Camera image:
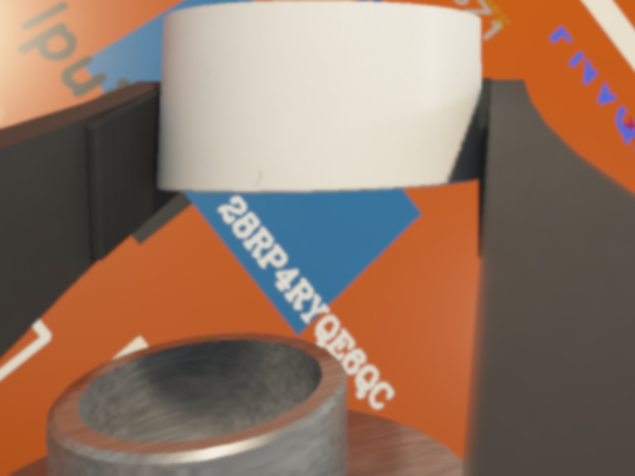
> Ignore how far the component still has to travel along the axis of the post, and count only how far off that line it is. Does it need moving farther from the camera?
Yes.
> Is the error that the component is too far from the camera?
No
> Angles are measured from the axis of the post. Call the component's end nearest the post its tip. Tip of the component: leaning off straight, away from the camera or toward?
Toward
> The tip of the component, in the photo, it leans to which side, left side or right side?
left
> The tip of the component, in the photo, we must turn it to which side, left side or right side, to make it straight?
right
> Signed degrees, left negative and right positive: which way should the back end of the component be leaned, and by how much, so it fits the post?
-1.5°
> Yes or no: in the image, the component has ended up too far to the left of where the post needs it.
No
